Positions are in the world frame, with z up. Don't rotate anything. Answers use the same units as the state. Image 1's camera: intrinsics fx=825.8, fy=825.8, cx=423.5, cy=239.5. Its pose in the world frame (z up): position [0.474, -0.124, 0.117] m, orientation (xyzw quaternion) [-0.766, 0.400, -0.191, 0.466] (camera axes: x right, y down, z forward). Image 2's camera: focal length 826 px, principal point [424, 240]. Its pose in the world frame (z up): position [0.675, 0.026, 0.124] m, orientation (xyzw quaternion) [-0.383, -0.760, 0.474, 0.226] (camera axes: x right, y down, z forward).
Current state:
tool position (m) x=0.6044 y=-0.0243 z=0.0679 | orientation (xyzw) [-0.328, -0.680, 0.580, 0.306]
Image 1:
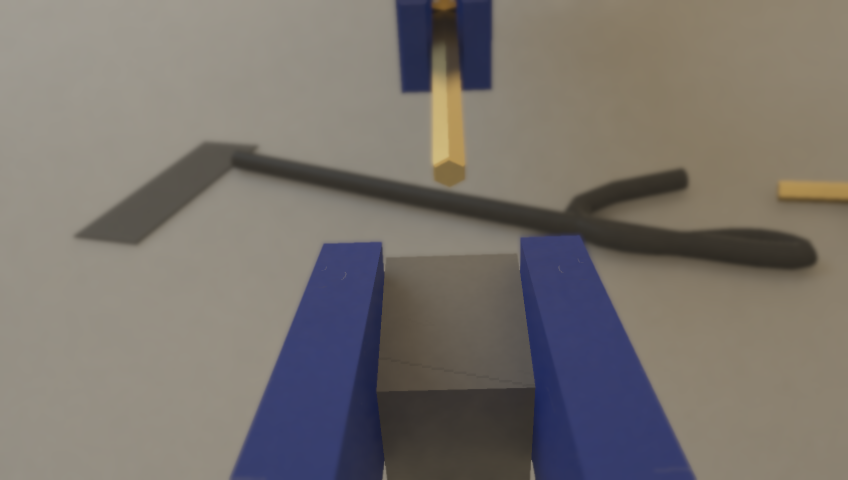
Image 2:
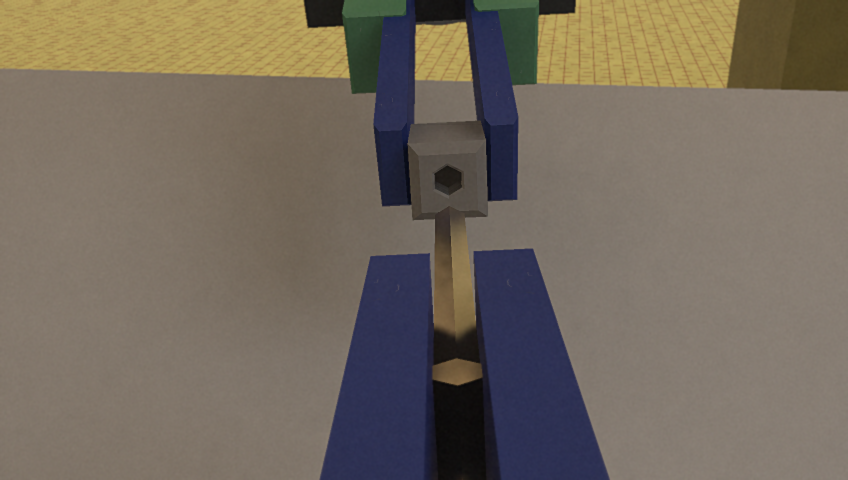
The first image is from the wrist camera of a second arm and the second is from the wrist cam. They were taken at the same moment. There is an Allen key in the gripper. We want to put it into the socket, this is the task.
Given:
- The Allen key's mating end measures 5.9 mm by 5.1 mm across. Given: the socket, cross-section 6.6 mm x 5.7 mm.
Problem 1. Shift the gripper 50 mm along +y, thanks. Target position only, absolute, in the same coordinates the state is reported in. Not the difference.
x=0.6044 y=0.0257 z=0.0679

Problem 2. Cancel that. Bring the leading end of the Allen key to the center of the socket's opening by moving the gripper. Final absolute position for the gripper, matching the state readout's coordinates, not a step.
x=0.5820 y=-0.0409 z=0.0639
